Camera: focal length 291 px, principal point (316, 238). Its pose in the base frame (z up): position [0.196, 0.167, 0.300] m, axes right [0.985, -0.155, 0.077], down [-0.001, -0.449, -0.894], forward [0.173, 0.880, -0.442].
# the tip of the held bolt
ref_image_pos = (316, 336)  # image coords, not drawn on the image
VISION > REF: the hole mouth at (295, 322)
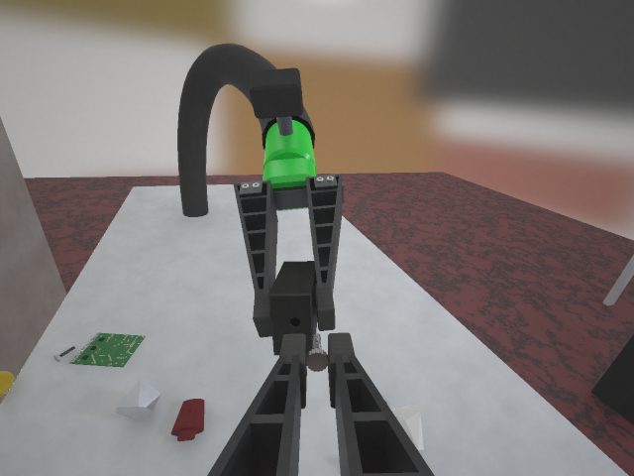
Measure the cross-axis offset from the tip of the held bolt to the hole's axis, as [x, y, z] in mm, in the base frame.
[-11.6, 2.5, -0.4]

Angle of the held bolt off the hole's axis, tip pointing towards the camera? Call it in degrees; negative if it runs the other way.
-2

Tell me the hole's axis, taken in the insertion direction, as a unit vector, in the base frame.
[0.21, 0.96, -0.19]

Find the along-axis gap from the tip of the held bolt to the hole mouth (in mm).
10.8 mm

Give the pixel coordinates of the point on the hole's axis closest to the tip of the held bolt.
(292, 334)

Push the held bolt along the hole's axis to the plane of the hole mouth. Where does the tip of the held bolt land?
(317, 324)
